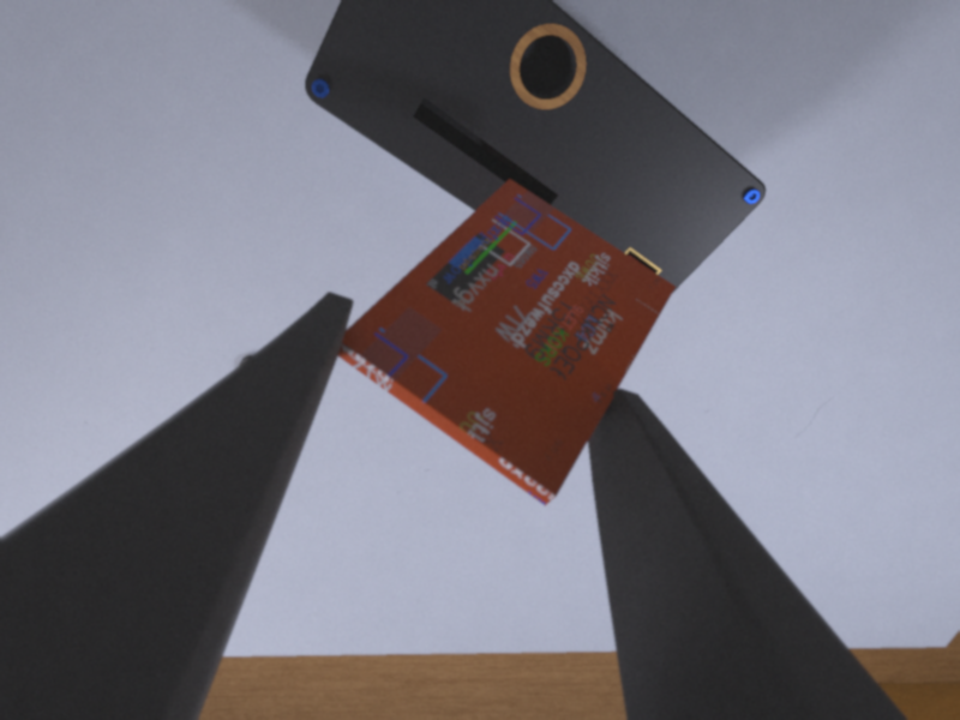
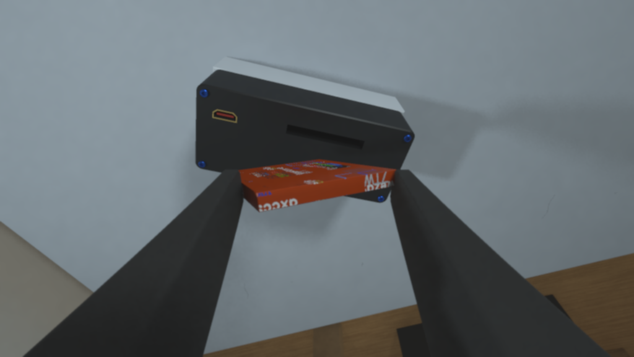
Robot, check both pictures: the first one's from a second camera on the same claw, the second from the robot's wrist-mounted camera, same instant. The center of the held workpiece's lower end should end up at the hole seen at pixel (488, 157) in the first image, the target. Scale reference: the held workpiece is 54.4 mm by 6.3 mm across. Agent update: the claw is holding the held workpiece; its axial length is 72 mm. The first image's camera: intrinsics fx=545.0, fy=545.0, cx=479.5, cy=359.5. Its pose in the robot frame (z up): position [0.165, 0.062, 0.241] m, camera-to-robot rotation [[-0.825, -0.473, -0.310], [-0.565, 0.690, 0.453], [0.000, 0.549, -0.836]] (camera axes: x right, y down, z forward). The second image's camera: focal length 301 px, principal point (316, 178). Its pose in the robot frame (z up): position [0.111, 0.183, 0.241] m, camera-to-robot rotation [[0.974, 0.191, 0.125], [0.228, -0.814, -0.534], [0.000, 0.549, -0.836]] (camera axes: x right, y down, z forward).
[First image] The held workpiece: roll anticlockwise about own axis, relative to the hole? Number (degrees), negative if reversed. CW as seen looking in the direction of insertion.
13.2
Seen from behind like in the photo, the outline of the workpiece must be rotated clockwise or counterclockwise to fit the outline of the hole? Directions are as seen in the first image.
clockwise
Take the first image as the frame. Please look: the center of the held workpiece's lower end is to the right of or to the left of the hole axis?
Right
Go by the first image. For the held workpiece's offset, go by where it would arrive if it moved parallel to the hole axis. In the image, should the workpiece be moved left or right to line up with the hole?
Left
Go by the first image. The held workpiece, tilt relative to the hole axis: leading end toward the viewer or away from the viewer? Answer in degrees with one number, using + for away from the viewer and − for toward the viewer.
-3.7
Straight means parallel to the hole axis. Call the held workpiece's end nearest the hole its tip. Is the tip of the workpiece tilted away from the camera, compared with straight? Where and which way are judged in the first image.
No
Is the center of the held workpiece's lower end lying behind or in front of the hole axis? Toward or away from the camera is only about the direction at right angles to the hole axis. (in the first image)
Behind
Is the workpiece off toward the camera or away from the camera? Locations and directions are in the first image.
away from the camera
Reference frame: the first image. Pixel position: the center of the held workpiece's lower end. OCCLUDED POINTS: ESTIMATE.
(586, 239)
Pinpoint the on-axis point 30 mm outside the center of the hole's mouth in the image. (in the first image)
(489, 181)
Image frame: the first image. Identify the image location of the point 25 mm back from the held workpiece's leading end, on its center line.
(545, 290)
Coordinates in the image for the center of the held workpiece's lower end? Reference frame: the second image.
(276, 170)
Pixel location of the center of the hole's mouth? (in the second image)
(325, 137)
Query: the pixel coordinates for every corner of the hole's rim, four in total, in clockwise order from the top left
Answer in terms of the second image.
(287, 124), (364, 141), (361, 149), (285, 133)
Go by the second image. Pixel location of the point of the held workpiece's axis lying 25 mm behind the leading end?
(290, 175)
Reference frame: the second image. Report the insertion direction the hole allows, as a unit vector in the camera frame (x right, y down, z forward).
[0.00, -0.55, 0.84]
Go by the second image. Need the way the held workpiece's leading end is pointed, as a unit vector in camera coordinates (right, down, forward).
[-0.41, -0.11, 0.91]
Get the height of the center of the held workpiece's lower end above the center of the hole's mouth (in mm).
45.7
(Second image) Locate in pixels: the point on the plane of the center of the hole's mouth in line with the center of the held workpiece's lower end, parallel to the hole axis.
(283, 136)
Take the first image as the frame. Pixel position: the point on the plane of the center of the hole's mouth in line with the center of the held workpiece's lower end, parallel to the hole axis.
(565, 191)
